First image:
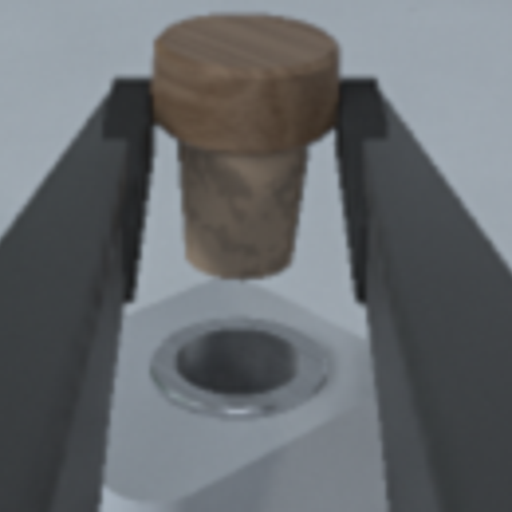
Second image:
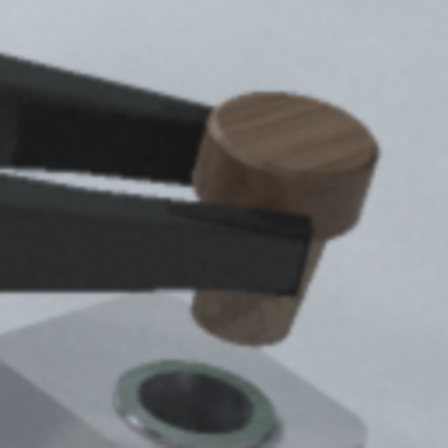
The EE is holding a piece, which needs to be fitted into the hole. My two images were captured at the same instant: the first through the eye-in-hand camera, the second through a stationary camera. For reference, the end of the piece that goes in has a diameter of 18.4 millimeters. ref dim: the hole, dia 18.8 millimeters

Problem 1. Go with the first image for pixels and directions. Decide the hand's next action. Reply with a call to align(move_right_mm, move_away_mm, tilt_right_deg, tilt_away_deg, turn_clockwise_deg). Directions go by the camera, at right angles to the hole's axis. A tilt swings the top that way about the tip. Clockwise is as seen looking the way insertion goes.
align(-0.1, -3.5, -2, -1, 0)
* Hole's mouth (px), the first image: [238, 360]
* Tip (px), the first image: [239, 255]
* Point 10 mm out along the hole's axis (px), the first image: [238, 302]
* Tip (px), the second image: [240, 318]
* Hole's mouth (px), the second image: [195, 402]
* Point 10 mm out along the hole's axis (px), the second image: [209, 348]
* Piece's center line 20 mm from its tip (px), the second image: [273, 206]
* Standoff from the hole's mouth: 15.9 mm
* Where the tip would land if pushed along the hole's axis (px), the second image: [217, 406]
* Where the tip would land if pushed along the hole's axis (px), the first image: [239, 348]
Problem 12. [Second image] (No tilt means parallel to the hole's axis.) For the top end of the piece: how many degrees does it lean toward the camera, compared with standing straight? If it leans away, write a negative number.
+2°
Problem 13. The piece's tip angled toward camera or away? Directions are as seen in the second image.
away
